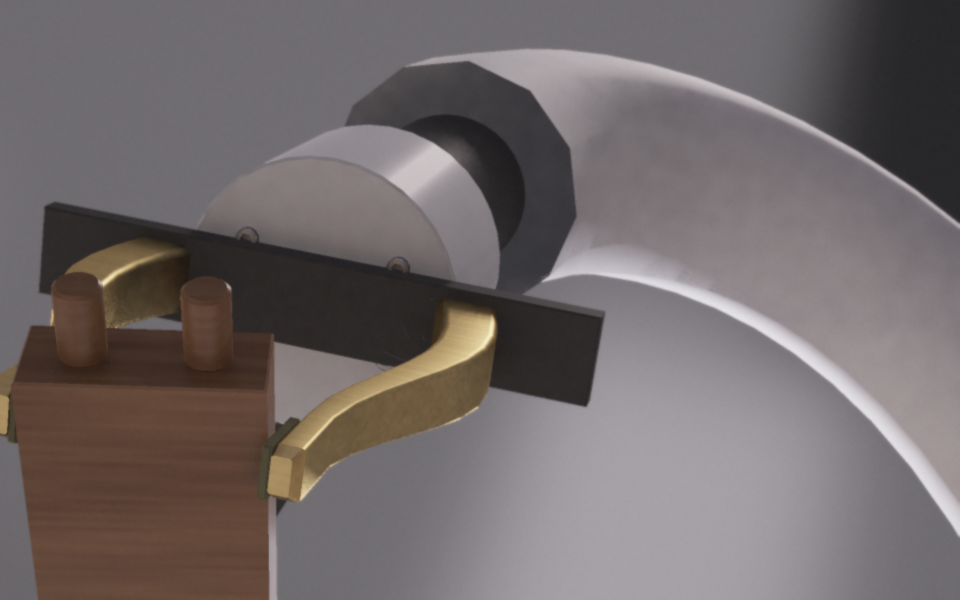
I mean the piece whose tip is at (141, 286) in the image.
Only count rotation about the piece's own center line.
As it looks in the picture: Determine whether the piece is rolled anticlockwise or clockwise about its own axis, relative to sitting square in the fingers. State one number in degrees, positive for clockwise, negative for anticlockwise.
-16
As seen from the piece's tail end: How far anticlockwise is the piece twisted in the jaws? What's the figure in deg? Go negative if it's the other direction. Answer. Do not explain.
-16
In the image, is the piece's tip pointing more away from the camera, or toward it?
toward
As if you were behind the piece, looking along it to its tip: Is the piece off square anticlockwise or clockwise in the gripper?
clockwise
